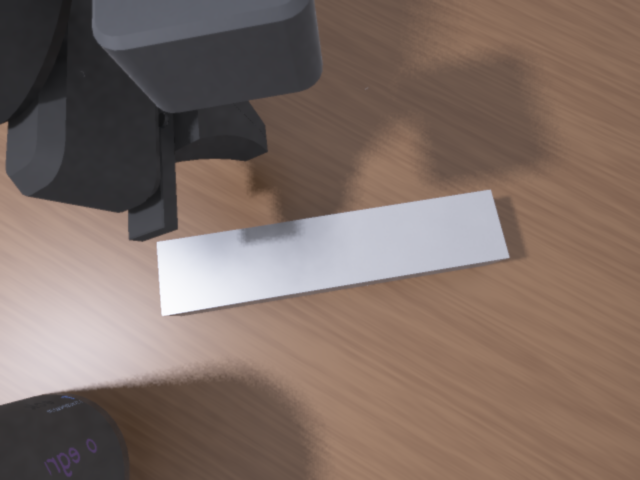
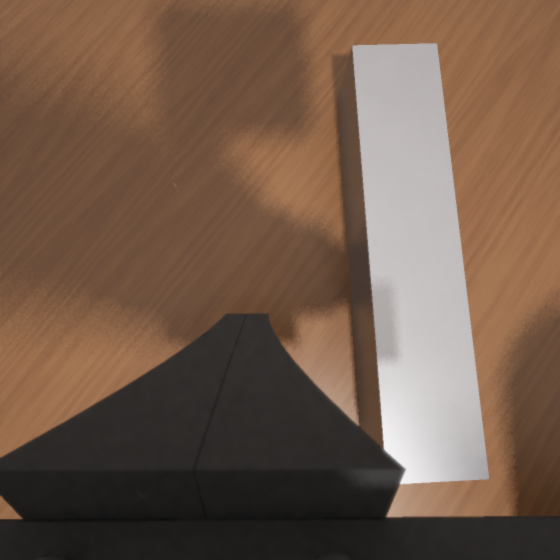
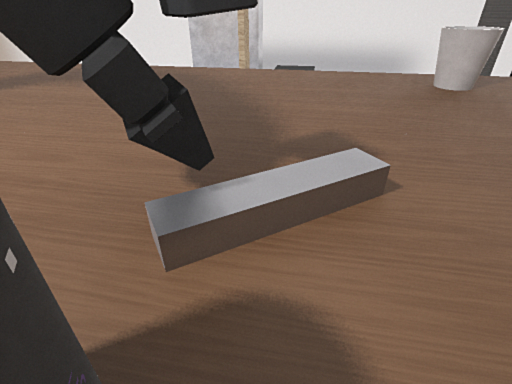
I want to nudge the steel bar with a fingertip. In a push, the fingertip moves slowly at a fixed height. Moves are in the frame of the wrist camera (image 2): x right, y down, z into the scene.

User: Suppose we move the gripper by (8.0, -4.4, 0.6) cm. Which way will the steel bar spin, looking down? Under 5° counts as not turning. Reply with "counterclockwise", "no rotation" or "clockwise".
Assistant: no rotation
